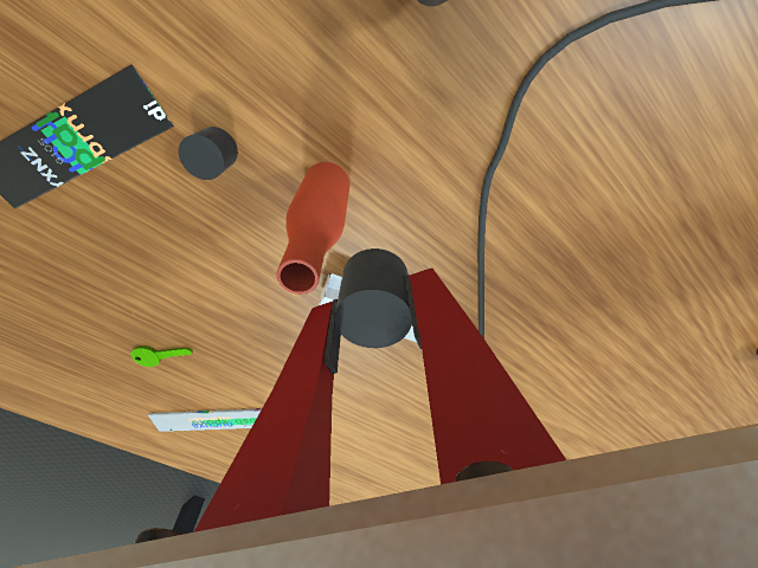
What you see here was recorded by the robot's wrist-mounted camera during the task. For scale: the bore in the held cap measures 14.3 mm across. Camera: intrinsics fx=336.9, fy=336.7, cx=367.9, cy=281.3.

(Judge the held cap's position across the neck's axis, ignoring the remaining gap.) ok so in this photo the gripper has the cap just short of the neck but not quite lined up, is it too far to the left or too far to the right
too far to the right
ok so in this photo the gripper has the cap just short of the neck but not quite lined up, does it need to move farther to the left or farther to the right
farther to the left
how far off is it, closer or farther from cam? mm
closer, 5.6 mm
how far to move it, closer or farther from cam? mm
farther, 5.6 mm
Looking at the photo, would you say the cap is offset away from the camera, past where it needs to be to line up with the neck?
No
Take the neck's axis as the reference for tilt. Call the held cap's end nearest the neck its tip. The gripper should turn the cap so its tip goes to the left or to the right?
So the tip goes to the left.
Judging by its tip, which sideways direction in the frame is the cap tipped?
Right
